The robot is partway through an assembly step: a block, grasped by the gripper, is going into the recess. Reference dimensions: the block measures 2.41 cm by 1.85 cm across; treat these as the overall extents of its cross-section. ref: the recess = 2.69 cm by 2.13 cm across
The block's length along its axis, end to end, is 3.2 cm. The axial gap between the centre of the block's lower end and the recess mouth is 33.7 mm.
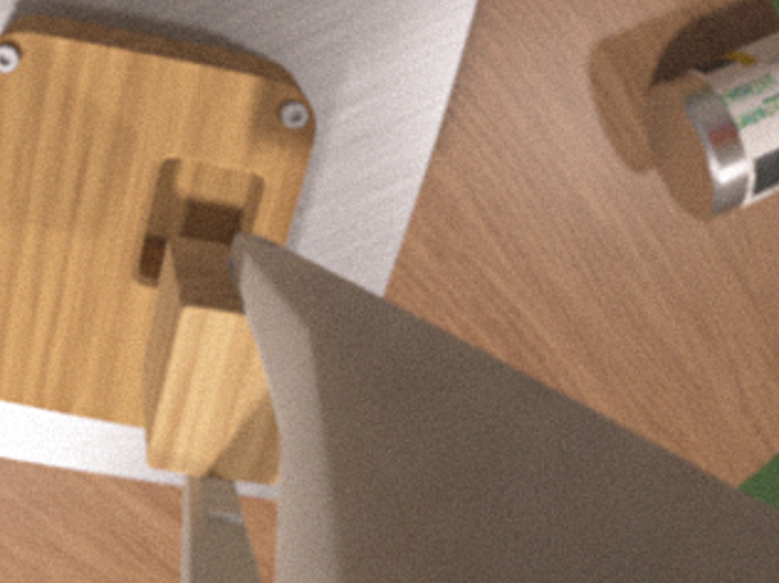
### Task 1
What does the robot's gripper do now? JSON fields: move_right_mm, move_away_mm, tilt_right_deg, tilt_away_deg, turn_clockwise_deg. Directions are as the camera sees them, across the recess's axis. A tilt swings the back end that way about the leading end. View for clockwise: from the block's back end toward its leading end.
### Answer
{"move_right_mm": -0.1, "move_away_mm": 0.3, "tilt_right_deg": -4, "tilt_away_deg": 9, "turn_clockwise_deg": 0}
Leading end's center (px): (209, 313)
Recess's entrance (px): (200, 230)
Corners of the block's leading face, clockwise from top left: (169, 234), (280, 254), (246, 387), (140, 369)
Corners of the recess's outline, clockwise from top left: (161, 157), (268, 178), (236, 297), (135, 278)
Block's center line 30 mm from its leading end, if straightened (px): (219, 424)
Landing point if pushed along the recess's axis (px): (200, 228)
